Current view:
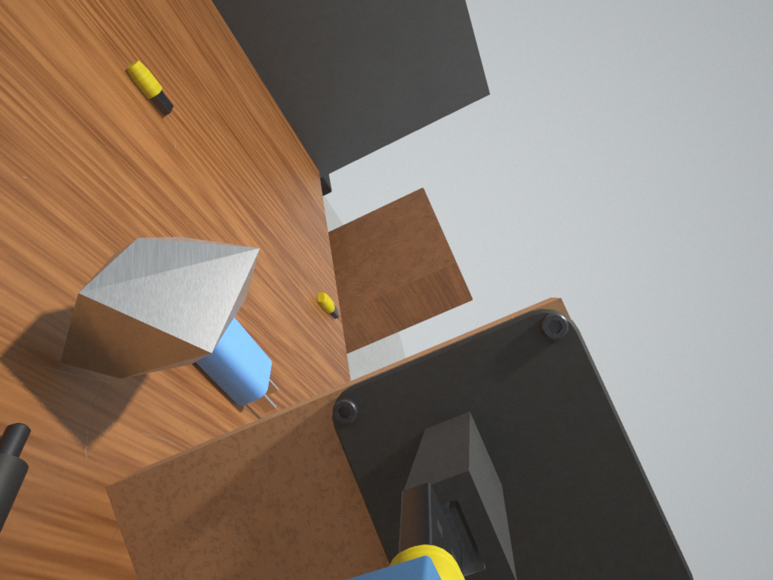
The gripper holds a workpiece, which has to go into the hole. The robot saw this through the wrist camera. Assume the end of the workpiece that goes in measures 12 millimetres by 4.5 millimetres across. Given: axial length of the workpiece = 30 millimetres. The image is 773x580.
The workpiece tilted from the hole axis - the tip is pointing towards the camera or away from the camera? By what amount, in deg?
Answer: towards, 14.9°

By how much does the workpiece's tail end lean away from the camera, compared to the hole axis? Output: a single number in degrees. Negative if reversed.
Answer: 14.9

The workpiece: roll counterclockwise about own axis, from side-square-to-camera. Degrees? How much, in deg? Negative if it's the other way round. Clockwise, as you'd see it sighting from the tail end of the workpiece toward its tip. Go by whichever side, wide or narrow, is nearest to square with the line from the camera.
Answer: 20.9

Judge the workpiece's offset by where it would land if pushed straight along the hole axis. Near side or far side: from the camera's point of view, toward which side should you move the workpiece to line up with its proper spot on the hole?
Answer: Far side

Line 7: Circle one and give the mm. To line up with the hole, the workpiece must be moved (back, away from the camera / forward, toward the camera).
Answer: Back, away from the camera, 8.4 mm

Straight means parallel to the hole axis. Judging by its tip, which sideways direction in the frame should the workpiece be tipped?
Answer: Right

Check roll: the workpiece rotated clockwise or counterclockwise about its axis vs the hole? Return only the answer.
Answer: clockwise
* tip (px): (430, 517)
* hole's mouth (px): (458, 538)
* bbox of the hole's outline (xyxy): [430, 499, 486, 577]
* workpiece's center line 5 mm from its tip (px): (431, 543)
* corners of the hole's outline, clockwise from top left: (430, 508), (457, 499), (486, 568), (459, 577)
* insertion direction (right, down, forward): [0.17, 0.02, 0.99]
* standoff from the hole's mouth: 12.0 mm
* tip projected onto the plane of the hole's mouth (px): (436, 485)
